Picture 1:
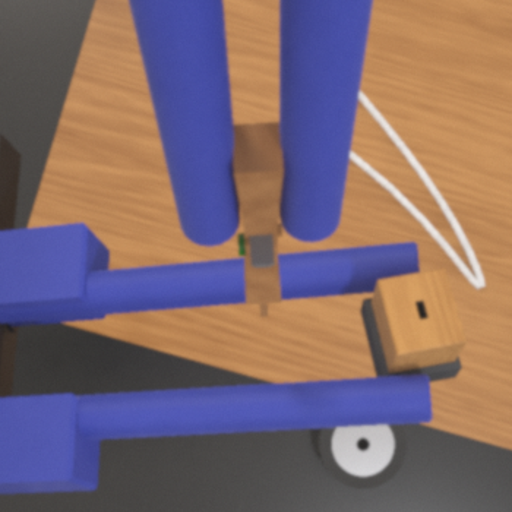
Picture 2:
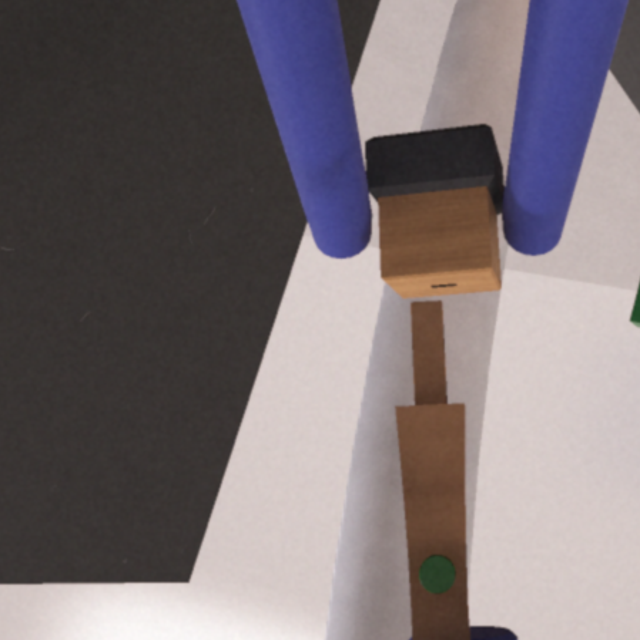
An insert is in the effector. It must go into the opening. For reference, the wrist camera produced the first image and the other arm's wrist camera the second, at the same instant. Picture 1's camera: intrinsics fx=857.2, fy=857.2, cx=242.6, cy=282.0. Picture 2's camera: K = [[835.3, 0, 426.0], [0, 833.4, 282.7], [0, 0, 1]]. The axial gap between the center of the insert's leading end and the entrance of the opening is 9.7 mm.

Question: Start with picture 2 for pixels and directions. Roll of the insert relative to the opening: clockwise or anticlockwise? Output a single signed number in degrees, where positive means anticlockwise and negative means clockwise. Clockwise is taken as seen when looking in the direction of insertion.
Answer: -7
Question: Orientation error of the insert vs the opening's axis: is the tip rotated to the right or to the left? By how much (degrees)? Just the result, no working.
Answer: 0 deg
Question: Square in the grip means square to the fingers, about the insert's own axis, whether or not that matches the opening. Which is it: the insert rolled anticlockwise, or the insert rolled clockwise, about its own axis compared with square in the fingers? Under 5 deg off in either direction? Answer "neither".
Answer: neither
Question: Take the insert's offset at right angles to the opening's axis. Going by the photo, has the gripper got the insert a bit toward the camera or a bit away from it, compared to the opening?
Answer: A bit toward the camera, 34.0 mm.
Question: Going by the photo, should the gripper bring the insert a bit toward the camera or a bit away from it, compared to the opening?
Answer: A bit away from the camera, 34.0 mm.
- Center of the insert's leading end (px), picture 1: (263, 308)
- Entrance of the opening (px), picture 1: (421, 309)
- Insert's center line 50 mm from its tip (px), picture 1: (258, 189)
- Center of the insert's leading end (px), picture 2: (426, 302)
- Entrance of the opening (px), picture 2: (443, 285)
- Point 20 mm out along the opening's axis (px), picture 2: (450, 408)
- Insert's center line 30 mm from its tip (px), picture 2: (438, 562)
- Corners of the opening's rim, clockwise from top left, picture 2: (430, 285), (455, 283), (457, 285), (432, 287)
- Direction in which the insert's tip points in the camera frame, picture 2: [-0.04, -0.97, 0.23]
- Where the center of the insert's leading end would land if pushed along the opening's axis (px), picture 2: (422, 225)
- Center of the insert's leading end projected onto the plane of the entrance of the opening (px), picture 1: (264, 324)
